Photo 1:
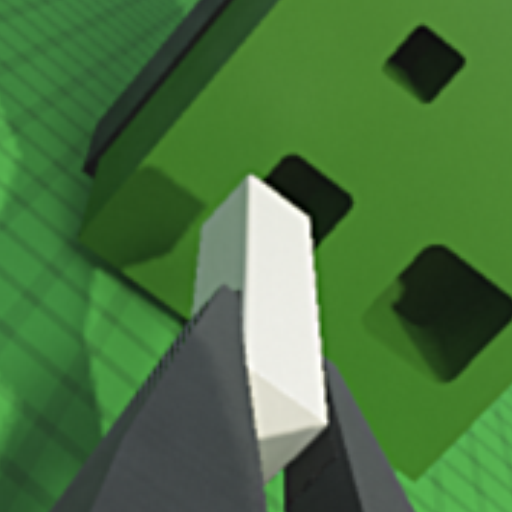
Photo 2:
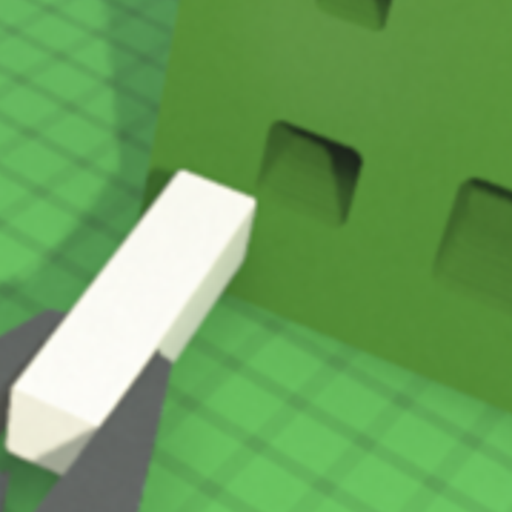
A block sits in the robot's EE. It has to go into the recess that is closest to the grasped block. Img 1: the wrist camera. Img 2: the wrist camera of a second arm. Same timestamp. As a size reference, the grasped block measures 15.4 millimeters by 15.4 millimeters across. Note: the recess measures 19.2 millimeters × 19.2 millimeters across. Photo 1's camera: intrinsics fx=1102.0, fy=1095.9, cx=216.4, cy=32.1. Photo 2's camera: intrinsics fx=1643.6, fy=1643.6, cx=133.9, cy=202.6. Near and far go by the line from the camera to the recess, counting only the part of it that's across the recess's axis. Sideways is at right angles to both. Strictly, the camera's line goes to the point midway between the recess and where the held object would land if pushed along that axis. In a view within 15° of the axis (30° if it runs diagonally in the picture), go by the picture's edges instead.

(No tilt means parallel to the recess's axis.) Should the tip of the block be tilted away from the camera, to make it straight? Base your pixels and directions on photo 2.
Yes
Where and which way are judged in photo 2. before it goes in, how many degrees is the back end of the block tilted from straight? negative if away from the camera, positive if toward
-3°
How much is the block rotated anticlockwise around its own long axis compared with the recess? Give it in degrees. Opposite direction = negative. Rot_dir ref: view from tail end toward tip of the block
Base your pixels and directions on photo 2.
0
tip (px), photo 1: (255, 224)
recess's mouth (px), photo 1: (296, 207)
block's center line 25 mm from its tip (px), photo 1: (254, 291)
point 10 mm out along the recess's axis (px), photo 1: (299, 226)
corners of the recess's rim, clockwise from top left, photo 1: (290, 148), (359, 201), (301, 264), (233, 213)
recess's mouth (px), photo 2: (308, 174)
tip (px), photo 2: (211, 216)
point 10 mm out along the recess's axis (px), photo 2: (289, 200)
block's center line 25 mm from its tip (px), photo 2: (153, 296)
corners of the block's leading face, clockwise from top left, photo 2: (179, 169), (256, 200), (242, 262), (168, 231)
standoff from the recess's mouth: 21.0 mm
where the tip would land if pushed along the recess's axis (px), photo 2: (254, 160)
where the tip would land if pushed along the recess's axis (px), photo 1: (251, 182)
